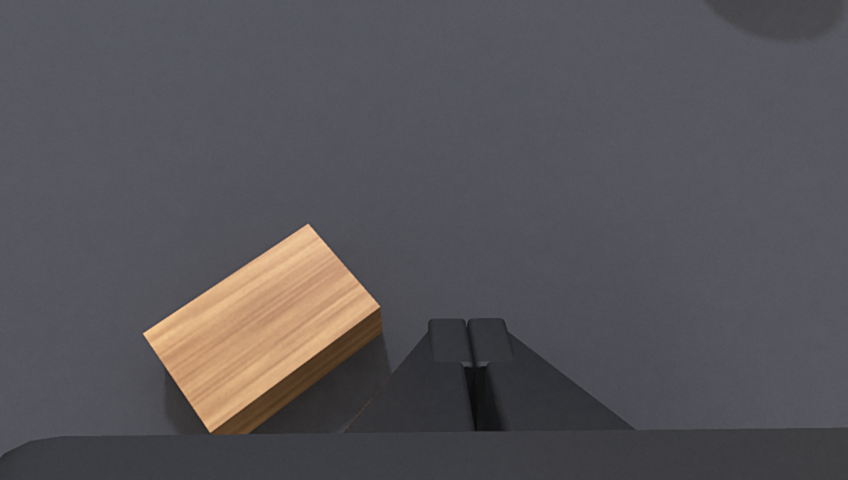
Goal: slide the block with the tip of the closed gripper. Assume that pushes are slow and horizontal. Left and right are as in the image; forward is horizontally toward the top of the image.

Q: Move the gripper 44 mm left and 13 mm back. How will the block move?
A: It slides, and turns clockwise by about 15° (seen from above).

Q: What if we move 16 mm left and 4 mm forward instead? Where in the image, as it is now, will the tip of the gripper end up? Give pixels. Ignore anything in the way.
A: [377, 338]
